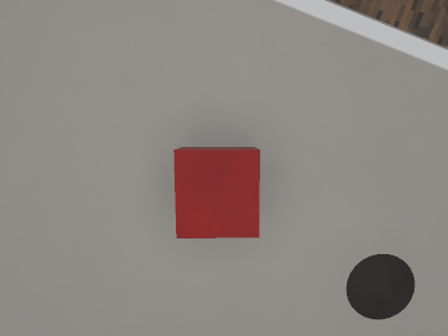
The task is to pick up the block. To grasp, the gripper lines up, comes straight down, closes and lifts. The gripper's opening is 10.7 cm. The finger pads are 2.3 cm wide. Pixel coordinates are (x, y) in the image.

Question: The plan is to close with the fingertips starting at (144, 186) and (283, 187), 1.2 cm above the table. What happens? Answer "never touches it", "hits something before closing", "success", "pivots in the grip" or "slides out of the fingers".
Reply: success
